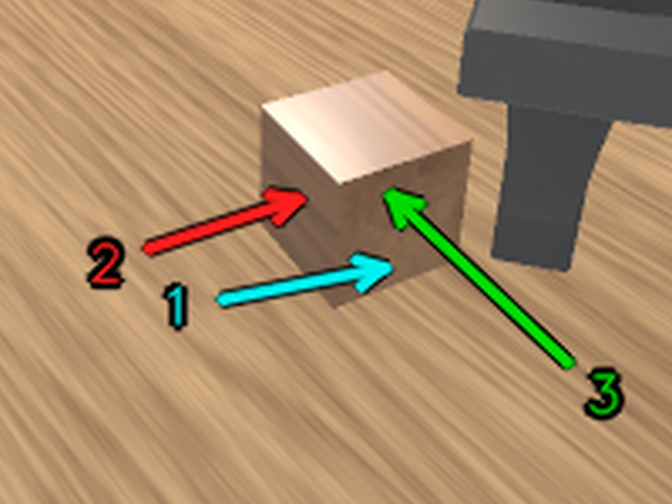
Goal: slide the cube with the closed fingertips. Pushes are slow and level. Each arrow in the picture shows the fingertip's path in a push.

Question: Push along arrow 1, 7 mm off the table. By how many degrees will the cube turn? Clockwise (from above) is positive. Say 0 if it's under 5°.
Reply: -45
